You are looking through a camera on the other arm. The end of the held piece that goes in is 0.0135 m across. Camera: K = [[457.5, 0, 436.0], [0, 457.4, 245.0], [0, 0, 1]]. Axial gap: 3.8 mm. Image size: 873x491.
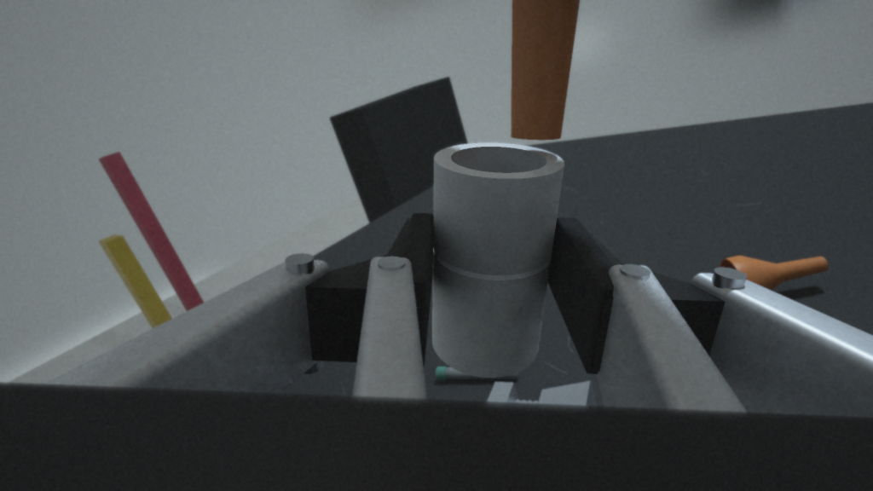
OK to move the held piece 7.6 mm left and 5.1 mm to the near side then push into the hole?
No. Swing the held piece's back end 7.1° to the near side, pivoting on its leading end. Then make that move, and push it straight in.

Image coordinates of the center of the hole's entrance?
(498, 158)

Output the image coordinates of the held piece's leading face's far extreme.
(535, 134)

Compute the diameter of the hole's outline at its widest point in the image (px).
96

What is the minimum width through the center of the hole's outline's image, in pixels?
26

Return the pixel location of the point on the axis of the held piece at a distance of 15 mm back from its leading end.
(540, 64)

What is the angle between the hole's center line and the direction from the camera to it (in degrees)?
74.5

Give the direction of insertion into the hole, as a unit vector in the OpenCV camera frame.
[-0.01, 0.90, 0.45]

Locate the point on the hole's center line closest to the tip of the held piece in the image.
(499, 140)

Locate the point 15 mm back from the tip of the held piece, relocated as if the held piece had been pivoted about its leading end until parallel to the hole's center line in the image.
(543, 64)

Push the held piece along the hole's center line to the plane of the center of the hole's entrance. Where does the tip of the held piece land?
(533, 154)
